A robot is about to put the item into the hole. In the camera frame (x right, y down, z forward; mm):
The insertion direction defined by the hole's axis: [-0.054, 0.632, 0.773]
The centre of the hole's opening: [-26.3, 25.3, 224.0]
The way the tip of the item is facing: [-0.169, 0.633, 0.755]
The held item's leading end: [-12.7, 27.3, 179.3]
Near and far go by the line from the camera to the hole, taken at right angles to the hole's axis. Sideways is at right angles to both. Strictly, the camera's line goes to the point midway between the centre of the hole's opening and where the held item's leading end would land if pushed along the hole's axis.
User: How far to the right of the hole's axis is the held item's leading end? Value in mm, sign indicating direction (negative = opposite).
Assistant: 8.9
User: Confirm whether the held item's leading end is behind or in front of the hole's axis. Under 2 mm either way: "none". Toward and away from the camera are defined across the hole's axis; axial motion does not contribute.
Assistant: in front
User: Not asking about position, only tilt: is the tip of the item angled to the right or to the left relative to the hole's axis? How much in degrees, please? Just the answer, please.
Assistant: left, 7°
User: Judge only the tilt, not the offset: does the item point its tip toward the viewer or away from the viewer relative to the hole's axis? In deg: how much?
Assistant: 0°
